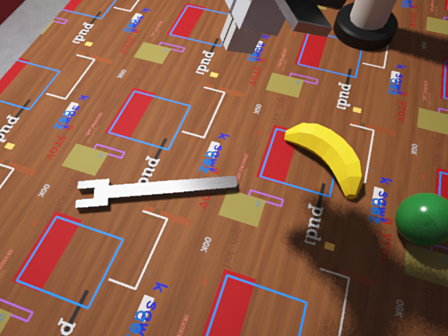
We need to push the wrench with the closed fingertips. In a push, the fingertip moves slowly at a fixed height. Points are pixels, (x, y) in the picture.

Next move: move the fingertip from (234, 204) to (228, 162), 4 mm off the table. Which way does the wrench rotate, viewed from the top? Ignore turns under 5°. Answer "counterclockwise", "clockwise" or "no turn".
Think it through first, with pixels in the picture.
In the picture, it goes mostly up.
The center of mass is at (150, 190).
The push's line passes right of the center of mass.
Pushing up, right of the center of mass, turns it counterclockwise.
Answer: counterclockwise
